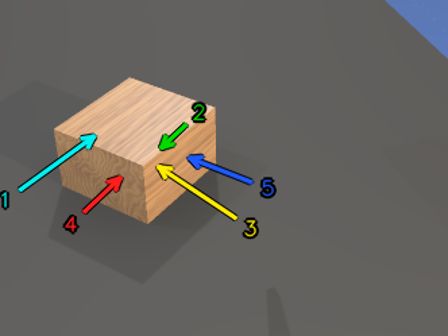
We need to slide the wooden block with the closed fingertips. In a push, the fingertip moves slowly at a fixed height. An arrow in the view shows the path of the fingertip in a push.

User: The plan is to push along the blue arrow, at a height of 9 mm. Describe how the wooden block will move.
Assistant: It slides, and turns counterclockwise by about 10° (seen from above).
